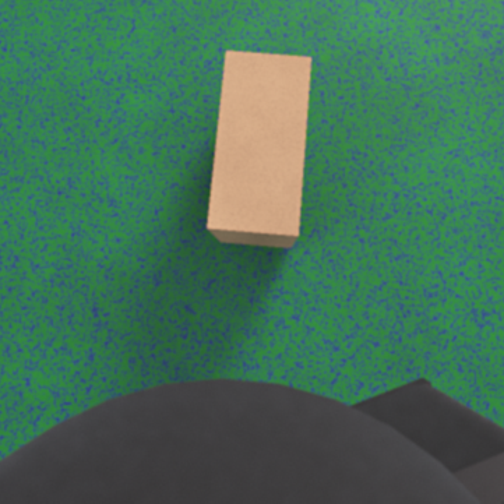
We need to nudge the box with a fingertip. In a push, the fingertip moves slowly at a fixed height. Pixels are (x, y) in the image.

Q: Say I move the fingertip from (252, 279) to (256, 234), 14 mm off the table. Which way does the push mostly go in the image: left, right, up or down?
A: up

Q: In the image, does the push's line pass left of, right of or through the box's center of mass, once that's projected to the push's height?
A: Through it

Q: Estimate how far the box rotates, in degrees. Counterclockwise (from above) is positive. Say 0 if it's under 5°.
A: 0
